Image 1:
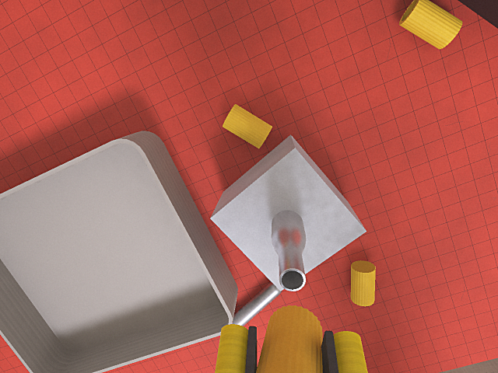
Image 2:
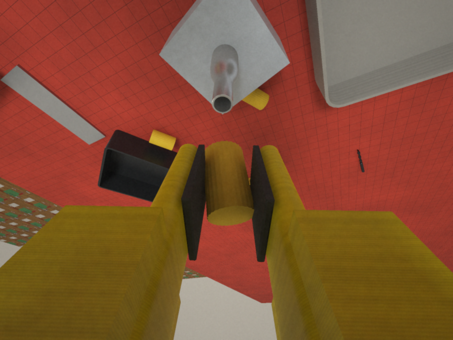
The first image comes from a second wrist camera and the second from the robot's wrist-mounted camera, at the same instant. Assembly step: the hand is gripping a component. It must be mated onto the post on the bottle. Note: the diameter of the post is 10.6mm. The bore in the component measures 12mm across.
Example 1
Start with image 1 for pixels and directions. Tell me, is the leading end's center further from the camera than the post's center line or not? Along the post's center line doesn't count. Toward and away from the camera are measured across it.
No
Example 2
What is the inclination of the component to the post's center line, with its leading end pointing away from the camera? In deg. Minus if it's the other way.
+5
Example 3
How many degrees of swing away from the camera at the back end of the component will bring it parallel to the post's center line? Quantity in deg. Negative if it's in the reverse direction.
+5
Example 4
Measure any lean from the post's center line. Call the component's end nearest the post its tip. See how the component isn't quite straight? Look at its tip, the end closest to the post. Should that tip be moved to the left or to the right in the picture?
Left
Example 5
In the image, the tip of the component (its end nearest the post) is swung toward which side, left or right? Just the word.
right
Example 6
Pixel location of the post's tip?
[292, 280]
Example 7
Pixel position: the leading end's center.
[294, 329]
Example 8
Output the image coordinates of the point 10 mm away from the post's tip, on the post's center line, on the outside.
[293, 296]
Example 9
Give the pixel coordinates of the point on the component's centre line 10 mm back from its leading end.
[292, 352]
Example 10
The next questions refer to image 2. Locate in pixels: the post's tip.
[222, 104]
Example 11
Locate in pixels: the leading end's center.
[222, 154]
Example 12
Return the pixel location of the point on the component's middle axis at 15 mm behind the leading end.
[227, 186]
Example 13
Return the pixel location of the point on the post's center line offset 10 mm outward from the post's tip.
[221, 116]
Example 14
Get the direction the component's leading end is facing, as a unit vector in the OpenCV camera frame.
[-0.12, -0.81, 0.57]
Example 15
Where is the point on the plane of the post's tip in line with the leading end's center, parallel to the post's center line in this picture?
[224, 110]
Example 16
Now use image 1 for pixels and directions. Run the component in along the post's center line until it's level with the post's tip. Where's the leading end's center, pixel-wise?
[290, 272]
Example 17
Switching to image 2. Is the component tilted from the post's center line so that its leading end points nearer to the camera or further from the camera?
Nearer
